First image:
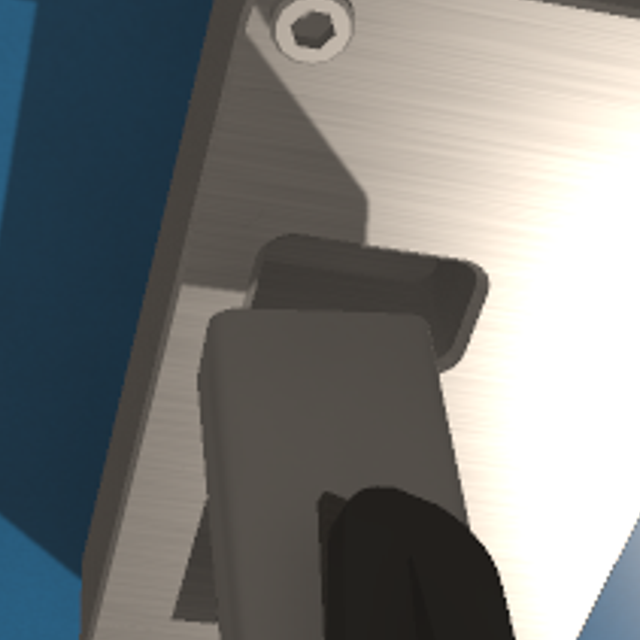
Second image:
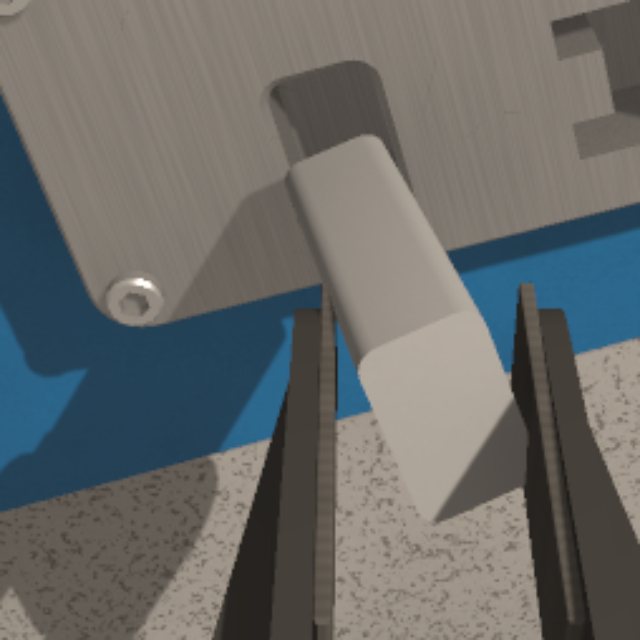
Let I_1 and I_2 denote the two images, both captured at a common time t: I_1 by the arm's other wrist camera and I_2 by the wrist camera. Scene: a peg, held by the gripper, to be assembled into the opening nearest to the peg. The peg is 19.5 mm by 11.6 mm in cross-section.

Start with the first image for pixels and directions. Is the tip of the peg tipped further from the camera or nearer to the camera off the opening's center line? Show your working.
If it were straight, the peg would be seen about 40° from end-on
It's seen about 51° from end-on
Its back end leans 51 - 40 = 11° further from the camera, so its tip points nearer to the camera
=> Nearer
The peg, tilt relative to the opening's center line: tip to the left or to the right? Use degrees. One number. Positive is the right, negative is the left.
-1
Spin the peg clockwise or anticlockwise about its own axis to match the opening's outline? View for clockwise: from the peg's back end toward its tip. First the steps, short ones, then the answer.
Across its tip, its midline runs from (202, 351) to (419, 357)
Matched to the opening, that would run from (203, 345) to (416, 363)
So it's rolled about 5° anticlockwise
=> Clockwise
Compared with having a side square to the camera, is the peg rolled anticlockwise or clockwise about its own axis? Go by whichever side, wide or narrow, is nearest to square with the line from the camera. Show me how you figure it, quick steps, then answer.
Across its tip, its midline runs from (202, 351) to (419, 357)
Square to the camera, that would run from (202, 370) to (422, 338)
So it's rolled about 15° clockwise
=> Clockwise
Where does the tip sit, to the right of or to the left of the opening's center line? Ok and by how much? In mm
5.1 mm left
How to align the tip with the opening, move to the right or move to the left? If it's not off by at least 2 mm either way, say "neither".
Right
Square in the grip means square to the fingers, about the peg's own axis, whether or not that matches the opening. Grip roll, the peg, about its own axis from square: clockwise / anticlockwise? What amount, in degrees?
20° anticlockwise
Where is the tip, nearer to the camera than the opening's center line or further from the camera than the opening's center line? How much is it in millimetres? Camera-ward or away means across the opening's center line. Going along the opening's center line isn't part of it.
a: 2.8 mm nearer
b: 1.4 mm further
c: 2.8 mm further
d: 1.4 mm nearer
d
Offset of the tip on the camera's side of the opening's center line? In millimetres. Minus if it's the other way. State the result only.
1.4
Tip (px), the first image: (311, 354)
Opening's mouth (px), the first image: (362, 307)
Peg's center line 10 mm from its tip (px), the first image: (325, 445)
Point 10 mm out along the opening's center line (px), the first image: (374, 378)
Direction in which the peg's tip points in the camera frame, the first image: [-0.09, -0.76, 0.65]
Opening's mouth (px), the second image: (338, 152)
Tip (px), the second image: (358, 223)
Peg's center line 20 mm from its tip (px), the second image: (400, 312)
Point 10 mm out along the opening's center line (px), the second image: (343, 199)
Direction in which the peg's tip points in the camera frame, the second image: [-0.20, -0.36, 0.91]
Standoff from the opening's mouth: 7.2 mm
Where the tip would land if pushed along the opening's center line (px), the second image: (354, 188)
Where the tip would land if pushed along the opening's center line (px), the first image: (305, 303)
